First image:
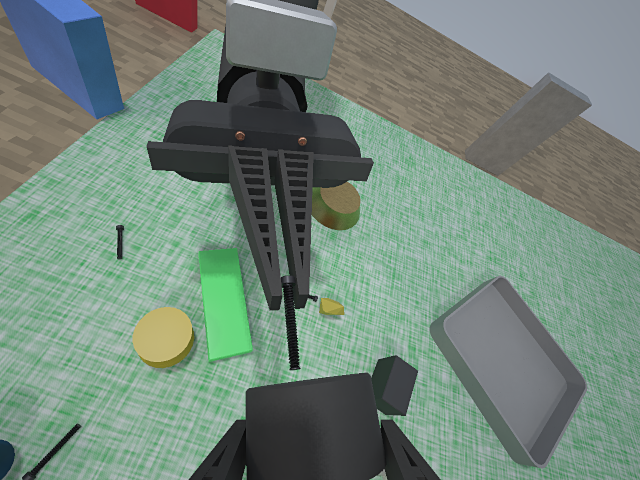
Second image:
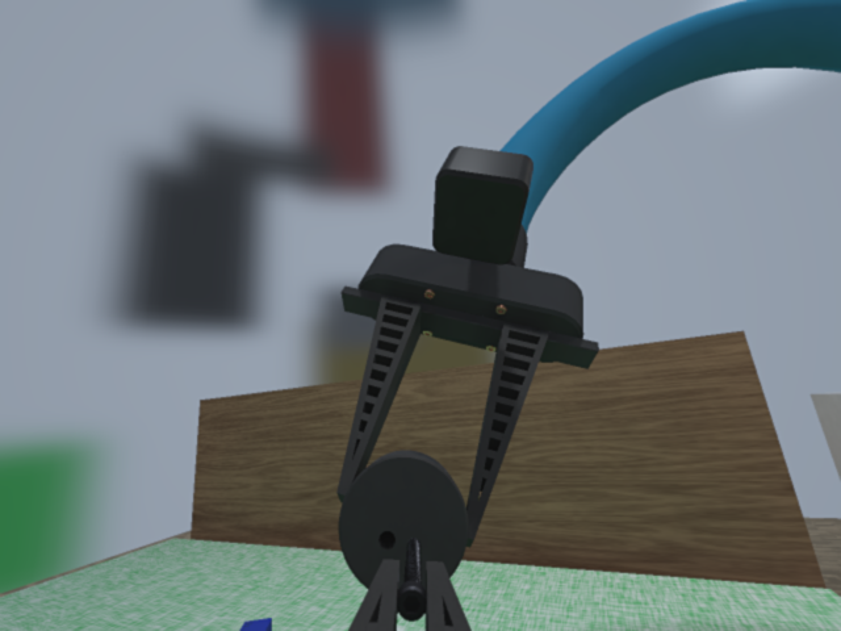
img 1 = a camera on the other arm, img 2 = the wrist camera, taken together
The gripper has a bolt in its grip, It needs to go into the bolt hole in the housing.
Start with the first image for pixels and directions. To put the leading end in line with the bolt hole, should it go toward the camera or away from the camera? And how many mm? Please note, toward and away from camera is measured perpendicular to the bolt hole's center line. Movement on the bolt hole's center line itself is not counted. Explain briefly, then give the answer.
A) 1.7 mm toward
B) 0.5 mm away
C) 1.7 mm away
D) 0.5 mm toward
The first image: leading end at [295, 369], bolt hole at [319, 378]
The second image: leading end at [413, 545], bolt hole at [387, 540]
Let g be the gap along the axis, d the offset away from the first image's camera, and s the offset to the right in the first image
s ≈ -7.7 mm
In the first image it looks 3.6 mm out along the axis: 1.0 g + 0.01 d = 3.6
In the second image it looks -0.9 mm out along the axis: 0.26 g + 0.97 d + 0.02 s = -0.9
Solving: g = 3.6 mm, d = -1.7 mm
=> C
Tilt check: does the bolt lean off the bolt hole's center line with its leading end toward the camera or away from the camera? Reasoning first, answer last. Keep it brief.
If it were straight, the bolt would be seen about 91° from end-on
It's seen about 94° from end-on
Its back end leans 94 - 91 = 3° away from the camera, so its leading end points toward the camera
=> toward
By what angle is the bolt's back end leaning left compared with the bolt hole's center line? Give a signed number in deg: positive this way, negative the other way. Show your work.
Leading end at [295, 369]
30 mm back along its center line: [287, 283]
If it were straight, that would be at [288, 282]
The difference has a component of 0.8 px left
At about 2.65 px/mm, that's 0.8 / 2.65 = 0.3 mm
Its back end leans asin(0.3 / 30) = 1° that way, so its leading end points right
=> +1
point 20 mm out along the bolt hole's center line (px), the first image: [312, 317]
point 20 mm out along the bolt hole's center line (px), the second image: [380, 564]
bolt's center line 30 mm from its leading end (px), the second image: [411, 598]
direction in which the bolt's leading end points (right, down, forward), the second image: [0.01, 0.24, 0.97]
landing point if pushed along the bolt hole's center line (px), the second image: [413, 541]
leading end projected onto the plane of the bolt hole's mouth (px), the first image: [296, 381]
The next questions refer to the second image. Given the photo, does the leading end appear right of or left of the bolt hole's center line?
right
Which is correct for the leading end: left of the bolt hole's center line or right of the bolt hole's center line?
right
